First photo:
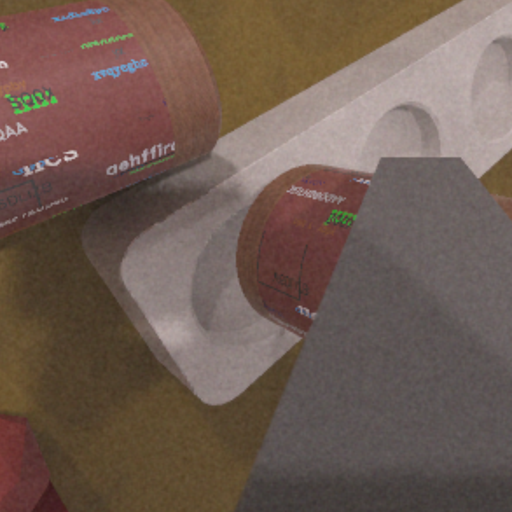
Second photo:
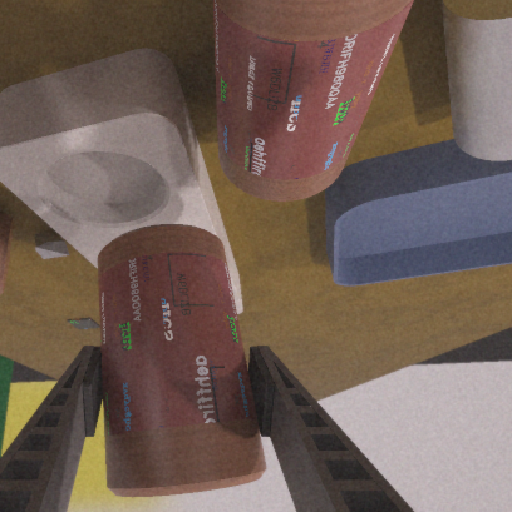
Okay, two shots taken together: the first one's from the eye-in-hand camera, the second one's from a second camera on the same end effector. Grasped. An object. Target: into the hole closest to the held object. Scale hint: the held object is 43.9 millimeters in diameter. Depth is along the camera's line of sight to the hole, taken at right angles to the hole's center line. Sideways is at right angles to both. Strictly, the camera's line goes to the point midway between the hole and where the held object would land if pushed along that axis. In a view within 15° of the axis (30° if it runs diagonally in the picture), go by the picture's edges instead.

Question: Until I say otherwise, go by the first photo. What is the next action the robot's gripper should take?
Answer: Tilt the object's rear end 4° down in the image and 3° away from the camera, pivoting on its leading end. Move the object 13.4 mm down in the image and 15.7 mm away from the camera. Then guide it straight in.
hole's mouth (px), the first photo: (264, 275)
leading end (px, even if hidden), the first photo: (304, 243)
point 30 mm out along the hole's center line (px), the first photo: (325, 309)
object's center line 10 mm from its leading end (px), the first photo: (328, 251)
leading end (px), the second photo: (160, 252)
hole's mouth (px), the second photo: (105, 195)
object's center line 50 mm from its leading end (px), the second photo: (178, 403)
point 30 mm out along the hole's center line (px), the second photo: (102, 266)
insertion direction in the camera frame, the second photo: [-0.03, -0.90, 0.43]
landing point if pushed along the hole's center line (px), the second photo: (158, 190)
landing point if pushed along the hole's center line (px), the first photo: (250, 218)

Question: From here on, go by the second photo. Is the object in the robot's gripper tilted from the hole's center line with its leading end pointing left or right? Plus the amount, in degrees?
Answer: left, 5°

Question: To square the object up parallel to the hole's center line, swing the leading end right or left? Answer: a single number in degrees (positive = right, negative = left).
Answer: 5
